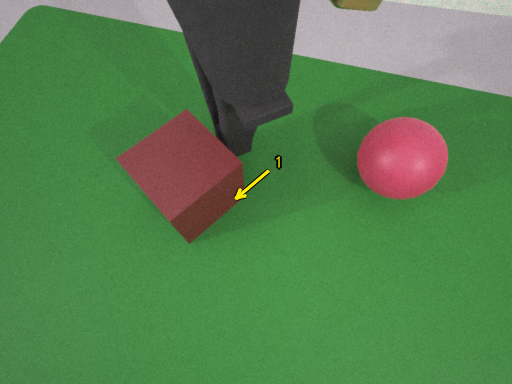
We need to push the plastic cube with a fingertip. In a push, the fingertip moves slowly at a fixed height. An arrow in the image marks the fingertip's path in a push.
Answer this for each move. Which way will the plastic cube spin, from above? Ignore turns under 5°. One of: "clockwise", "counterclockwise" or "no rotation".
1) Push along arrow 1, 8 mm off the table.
clockwise
